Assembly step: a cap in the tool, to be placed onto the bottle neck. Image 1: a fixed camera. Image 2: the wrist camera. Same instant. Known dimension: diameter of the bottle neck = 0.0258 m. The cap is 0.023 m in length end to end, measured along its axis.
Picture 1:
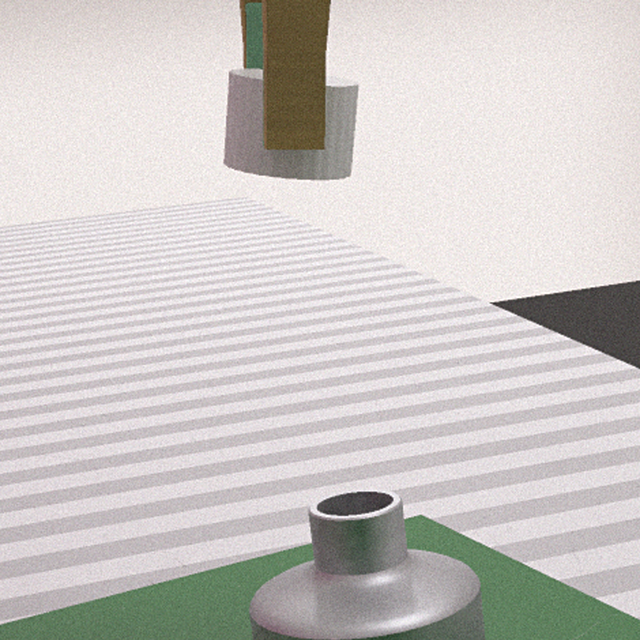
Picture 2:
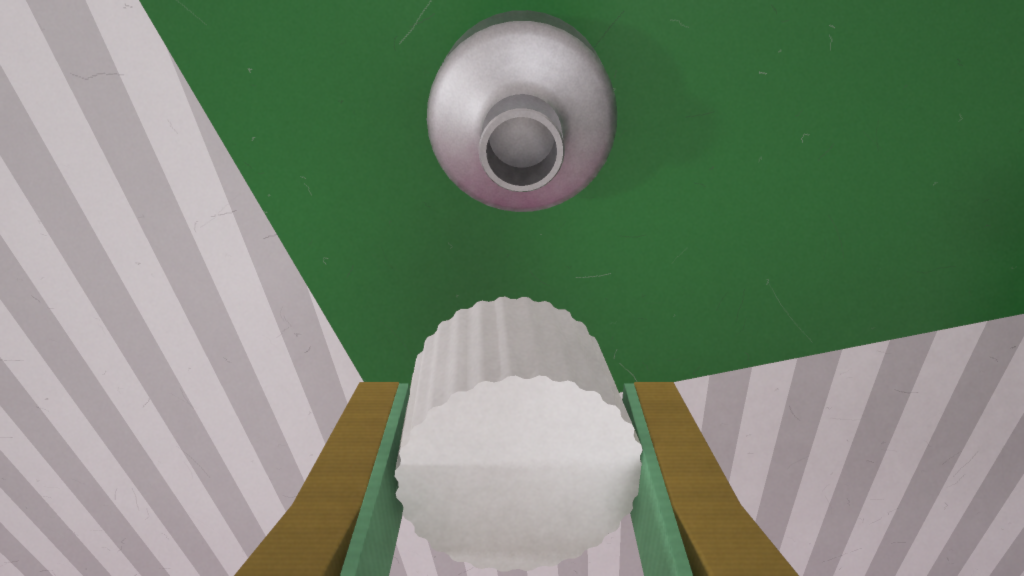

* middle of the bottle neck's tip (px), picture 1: [355, 503]
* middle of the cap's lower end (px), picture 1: [287, 168]
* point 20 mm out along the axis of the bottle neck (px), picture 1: [347, 432]
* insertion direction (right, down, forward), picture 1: [0.09, 0.97, 0.25]
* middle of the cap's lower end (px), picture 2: [510, 384]
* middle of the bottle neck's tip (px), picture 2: [521, 152]
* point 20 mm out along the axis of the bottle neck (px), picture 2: [521, 178]
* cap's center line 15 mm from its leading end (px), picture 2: [516, 441]
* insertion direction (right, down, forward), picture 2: [0.01, -0.56, 0.83]
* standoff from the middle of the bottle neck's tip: 91.8 mm
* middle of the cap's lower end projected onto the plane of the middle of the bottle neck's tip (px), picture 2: [516, 177]
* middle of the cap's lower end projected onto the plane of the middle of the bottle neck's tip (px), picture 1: [326, 506]

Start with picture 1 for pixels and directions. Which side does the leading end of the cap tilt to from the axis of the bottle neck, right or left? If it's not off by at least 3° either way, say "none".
left

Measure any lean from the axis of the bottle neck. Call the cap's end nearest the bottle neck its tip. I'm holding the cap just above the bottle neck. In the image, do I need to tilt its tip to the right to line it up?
Yes

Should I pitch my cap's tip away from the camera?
No.
